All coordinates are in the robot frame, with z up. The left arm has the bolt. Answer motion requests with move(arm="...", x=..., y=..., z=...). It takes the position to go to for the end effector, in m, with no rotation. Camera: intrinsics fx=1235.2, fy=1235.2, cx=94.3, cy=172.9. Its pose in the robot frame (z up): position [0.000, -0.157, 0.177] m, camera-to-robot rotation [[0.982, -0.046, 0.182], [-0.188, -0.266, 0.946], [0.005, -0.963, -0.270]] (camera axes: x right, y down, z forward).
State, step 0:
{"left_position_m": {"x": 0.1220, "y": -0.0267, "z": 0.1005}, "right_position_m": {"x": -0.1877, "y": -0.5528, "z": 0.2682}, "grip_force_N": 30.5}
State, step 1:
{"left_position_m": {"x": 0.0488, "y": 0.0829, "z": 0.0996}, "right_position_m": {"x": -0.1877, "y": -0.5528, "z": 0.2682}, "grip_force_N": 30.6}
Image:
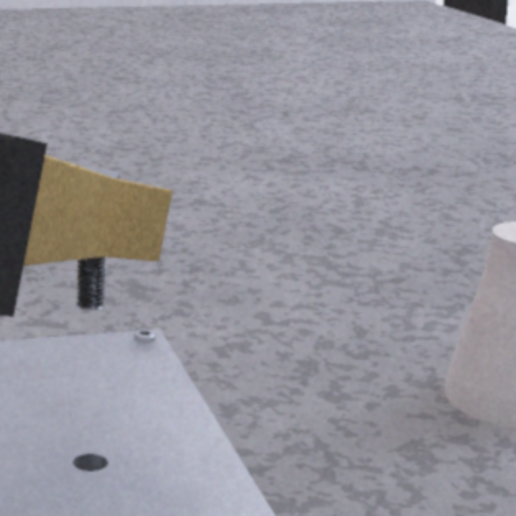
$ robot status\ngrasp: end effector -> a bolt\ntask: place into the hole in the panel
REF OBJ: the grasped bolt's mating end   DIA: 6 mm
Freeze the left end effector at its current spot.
move(arm="left", x=0.0488, y=0.0829, z=0.0996)

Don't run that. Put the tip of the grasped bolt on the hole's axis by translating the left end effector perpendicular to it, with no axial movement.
move(arm="left", x=0.0478, y=0.0765, z=0.0996)

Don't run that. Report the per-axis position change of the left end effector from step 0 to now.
{"x": -0.0732, "y": 0.1096, "z": -0.0009}
